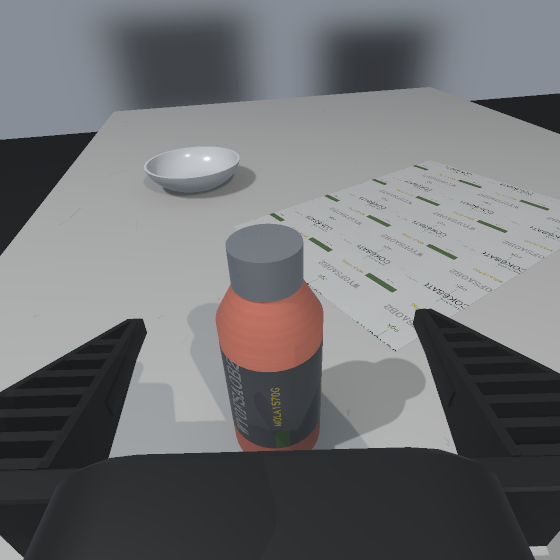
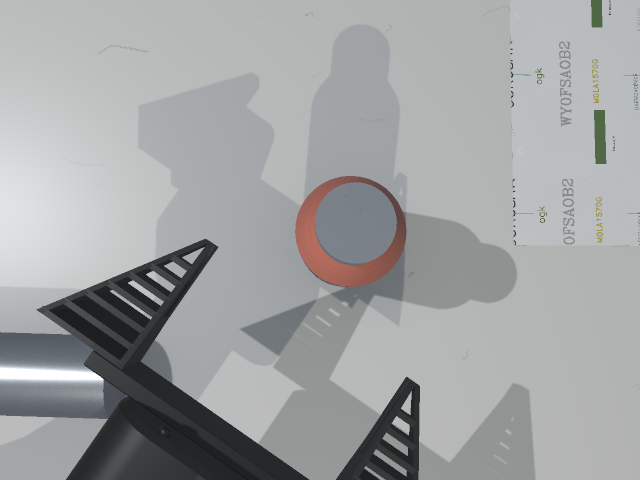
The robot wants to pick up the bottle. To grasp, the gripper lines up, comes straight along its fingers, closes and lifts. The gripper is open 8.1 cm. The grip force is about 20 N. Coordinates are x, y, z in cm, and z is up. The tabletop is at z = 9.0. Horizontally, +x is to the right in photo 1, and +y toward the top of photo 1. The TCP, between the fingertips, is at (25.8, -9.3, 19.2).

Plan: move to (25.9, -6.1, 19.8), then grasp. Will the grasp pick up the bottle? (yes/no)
yes
